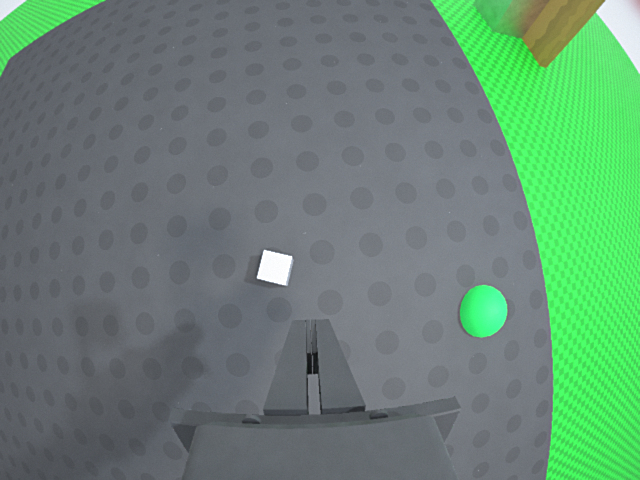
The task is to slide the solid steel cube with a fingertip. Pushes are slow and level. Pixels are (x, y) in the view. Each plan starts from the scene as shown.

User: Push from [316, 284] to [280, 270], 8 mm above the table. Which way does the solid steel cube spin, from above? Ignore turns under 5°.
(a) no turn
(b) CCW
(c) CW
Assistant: a

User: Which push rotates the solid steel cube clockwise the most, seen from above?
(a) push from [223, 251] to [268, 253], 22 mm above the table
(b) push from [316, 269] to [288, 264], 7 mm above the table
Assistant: (a)
